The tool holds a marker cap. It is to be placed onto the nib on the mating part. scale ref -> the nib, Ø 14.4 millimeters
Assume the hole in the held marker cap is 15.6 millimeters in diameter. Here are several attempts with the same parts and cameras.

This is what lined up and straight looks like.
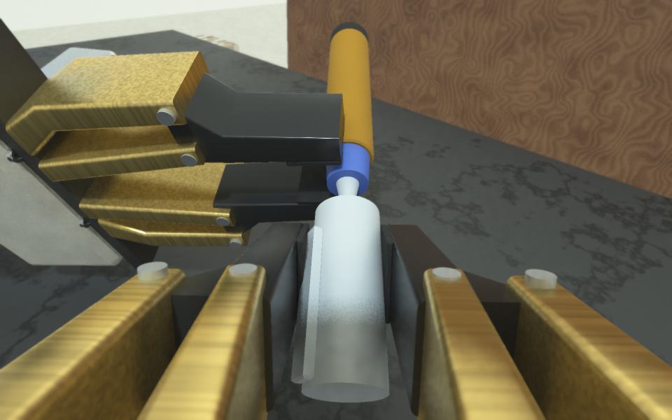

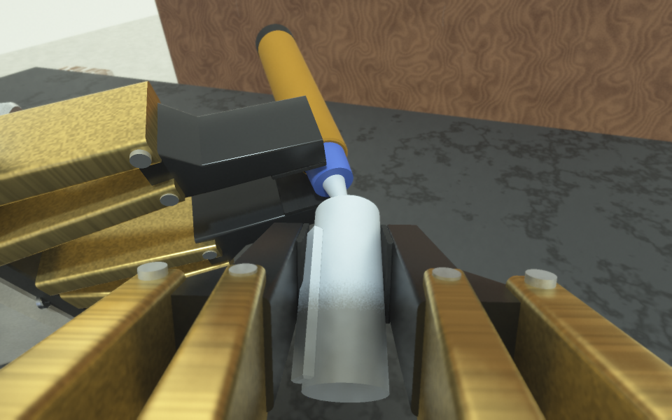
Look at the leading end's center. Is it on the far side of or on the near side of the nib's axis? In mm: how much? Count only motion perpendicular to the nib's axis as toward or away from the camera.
0.0 mm
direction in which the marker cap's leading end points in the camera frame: [0.03, -0.79, 0.61]

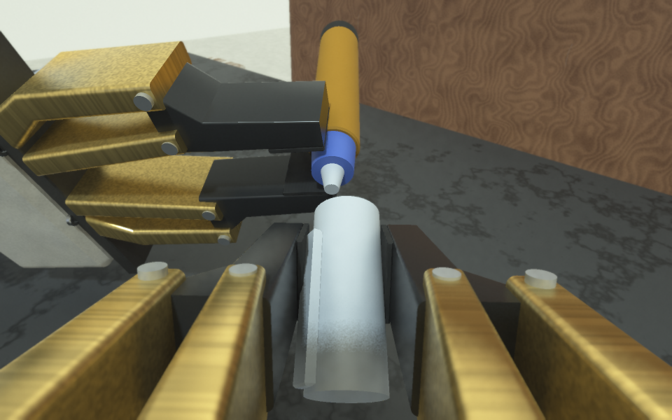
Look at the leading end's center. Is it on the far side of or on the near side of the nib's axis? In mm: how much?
4.1 mm to the far side
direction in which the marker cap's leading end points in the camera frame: [0.02, -0.83, 0.56]

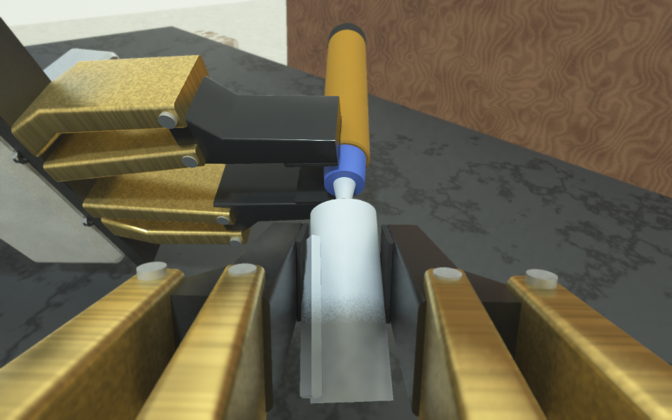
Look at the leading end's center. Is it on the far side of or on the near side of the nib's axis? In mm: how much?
4.6 mm to the near side
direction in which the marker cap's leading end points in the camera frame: [-0.03, -0.89, 0.46]
